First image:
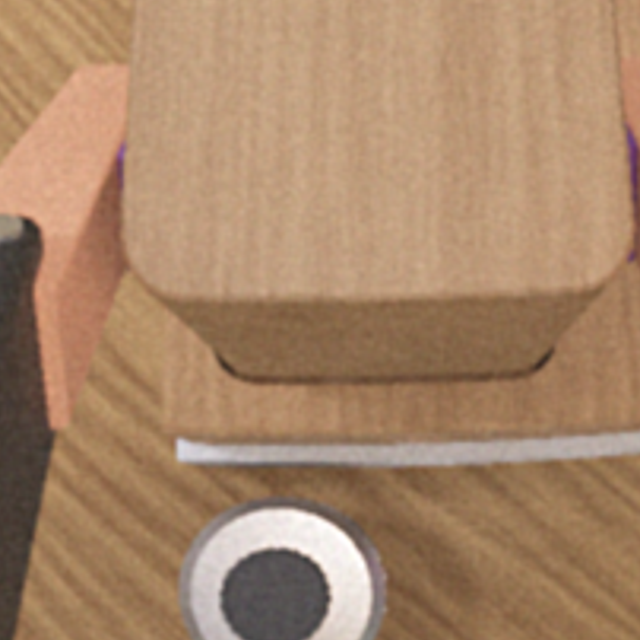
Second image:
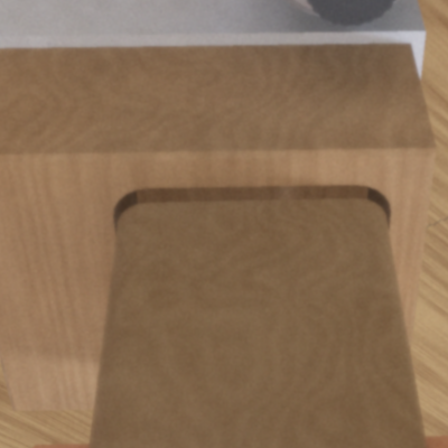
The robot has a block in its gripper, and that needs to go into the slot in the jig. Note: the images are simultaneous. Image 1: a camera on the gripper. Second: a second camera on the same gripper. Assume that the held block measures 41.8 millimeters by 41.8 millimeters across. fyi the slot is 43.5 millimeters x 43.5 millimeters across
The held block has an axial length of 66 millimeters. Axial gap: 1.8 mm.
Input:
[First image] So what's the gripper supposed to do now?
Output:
It's lined up and straight, so guide it straight in.
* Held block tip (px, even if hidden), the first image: (381, 214)
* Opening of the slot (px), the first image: (381, 218)
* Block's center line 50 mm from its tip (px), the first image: (376, 105)
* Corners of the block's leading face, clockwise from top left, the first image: (224, 65), (532, 59), (550, 365), (220, 371)
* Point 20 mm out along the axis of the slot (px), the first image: (381, 182)
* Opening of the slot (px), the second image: (253, 285)
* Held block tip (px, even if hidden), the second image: (253, 294)
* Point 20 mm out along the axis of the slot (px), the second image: (255, 381)
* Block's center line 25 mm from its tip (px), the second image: (256, 419)
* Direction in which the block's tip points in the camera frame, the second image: [-0.04, -0.62, 0.78]
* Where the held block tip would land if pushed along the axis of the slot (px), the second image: (253, 286)
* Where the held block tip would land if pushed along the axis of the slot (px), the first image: (381, 217)
